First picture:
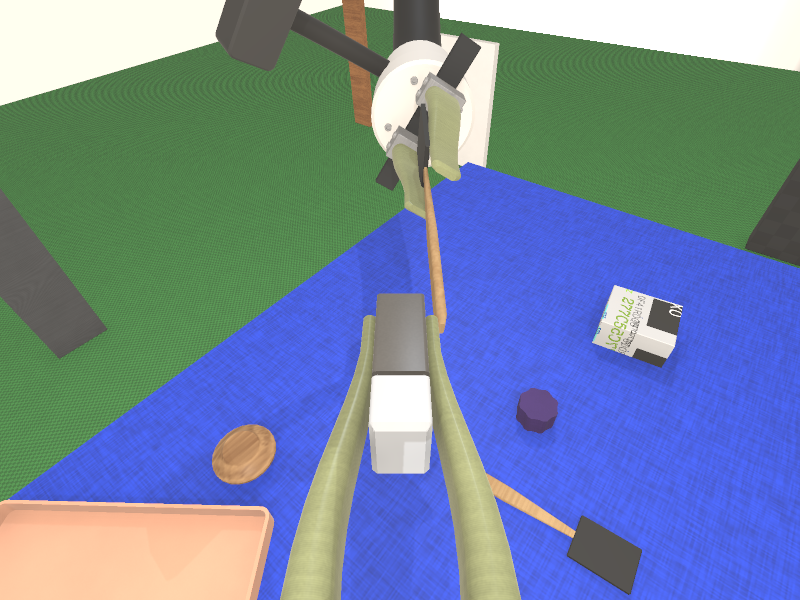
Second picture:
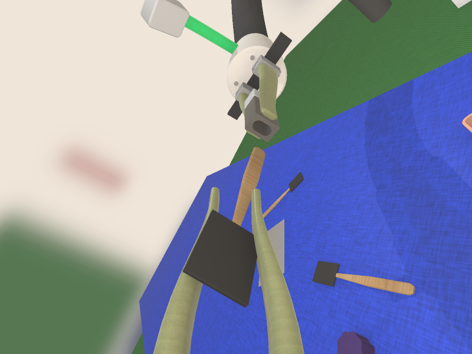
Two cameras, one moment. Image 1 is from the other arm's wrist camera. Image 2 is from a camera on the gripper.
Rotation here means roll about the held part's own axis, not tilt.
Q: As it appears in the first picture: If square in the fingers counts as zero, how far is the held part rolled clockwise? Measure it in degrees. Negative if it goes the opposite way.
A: -29.1
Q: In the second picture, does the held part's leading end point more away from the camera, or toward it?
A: away
